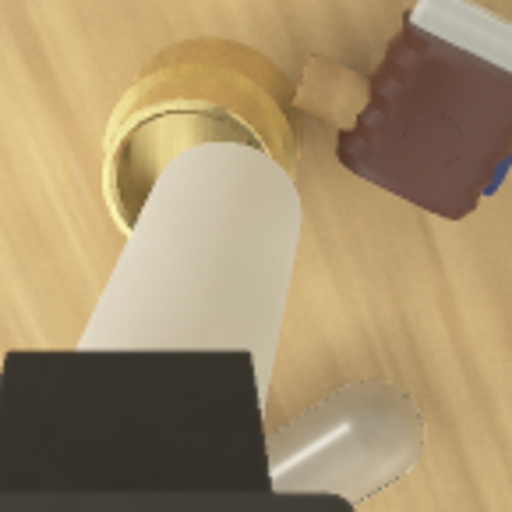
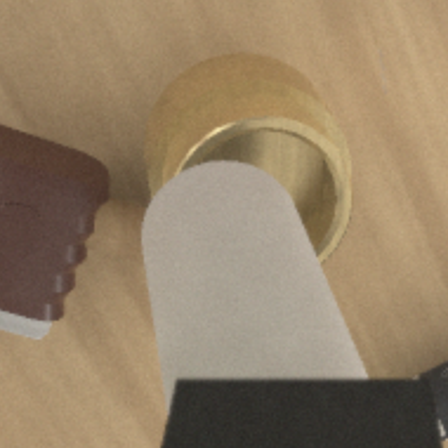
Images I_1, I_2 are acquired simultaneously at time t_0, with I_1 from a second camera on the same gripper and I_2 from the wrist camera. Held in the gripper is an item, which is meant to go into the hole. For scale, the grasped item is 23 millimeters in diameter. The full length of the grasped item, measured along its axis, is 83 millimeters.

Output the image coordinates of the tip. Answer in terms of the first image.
(225, 213)

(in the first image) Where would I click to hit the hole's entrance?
(187, 185)

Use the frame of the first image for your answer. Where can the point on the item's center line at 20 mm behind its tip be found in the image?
(205, 272)

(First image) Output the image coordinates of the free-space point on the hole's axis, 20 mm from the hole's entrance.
(165, 238)

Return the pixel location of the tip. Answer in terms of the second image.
(221, 235)

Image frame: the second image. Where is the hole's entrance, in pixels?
(262, 206)

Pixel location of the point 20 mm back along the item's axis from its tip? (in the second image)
(238, 296)

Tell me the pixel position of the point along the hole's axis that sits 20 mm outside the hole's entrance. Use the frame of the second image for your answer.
(282, 261)

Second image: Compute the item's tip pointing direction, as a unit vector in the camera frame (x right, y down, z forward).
[-0.19, -0.43, 0.88]

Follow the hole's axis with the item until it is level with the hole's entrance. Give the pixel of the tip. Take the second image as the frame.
(214, 209)

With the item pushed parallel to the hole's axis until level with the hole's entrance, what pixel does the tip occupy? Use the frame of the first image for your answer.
(233, 188)

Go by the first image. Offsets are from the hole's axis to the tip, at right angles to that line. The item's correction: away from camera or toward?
Away from the camera.

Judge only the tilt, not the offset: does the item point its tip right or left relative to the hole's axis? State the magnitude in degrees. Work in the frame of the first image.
0.0°

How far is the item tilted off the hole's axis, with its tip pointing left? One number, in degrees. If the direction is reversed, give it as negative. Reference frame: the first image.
0.0

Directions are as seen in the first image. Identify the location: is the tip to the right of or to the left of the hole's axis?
Right

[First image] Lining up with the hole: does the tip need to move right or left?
Left
